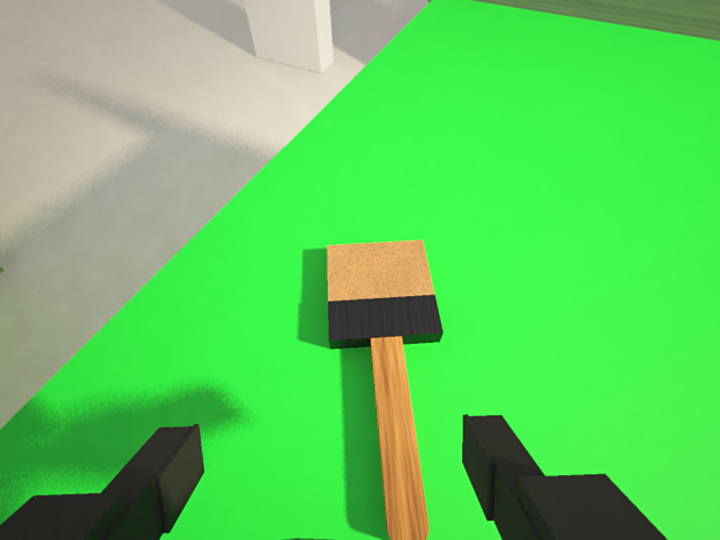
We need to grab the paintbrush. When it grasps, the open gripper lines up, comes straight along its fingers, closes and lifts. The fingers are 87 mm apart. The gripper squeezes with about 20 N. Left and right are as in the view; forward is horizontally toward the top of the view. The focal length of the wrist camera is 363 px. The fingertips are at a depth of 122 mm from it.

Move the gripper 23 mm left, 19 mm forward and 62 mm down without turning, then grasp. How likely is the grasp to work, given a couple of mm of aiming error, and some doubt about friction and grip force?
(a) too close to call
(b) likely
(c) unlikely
c

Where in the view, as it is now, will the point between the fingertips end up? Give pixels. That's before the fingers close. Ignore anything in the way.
(297, 426)

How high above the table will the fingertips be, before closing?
10 mm

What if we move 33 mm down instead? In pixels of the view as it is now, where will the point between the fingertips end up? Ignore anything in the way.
(338, 458)

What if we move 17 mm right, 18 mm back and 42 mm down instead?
(380, 513)

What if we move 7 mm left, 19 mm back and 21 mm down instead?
(315, 514)

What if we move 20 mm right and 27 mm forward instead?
(389, 364)

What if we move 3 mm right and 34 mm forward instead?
(343, 348)

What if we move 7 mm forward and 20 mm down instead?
(337, 432)

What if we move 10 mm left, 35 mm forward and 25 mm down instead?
(317, 369)

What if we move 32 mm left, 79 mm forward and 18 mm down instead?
(279, 278)
